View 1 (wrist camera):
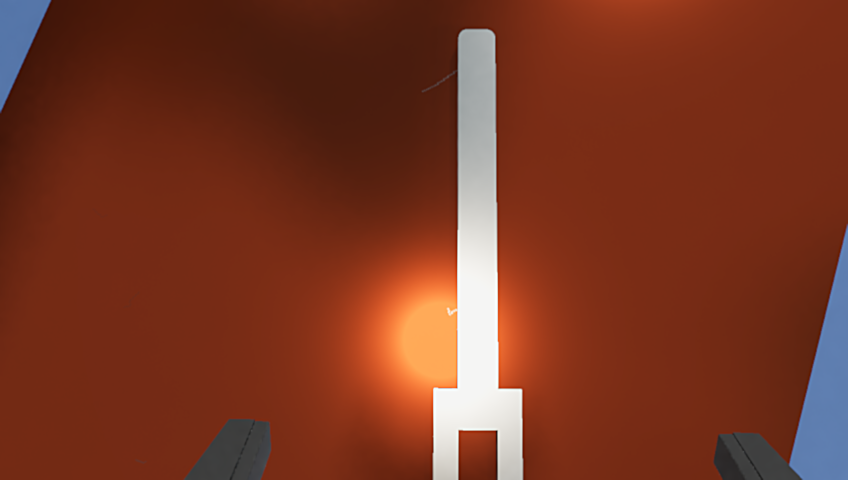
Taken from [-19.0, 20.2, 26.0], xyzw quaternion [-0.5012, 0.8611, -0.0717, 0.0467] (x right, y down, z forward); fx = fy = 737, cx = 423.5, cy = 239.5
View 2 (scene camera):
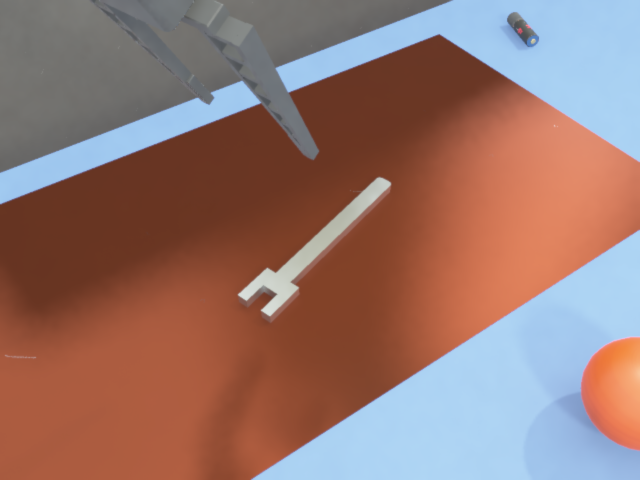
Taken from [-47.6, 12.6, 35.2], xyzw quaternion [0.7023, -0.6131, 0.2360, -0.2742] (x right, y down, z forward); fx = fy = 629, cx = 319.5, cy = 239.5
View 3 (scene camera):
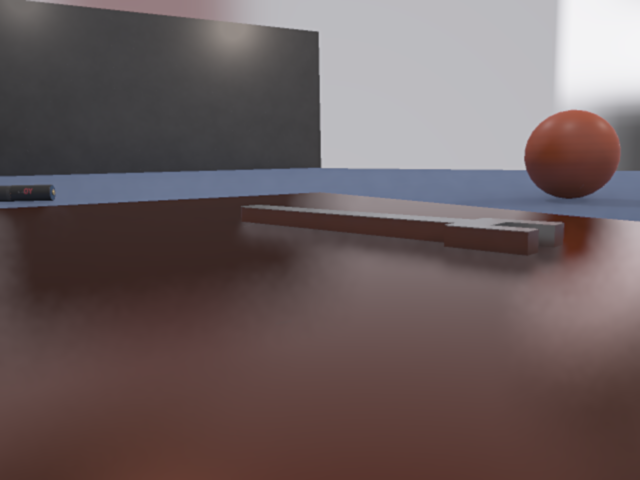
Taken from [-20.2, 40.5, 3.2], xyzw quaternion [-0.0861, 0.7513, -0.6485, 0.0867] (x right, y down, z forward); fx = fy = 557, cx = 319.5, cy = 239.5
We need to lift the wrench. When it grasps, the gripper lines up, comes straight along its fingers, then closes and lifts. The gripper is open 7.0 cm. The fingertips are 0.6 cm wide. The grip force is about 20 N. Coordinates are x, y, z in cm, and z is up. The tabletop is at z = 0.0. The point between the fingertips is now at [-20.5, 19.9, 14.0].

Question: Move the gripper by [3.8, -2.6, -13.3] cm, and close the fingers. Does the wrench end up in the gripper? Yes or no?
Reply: Yes
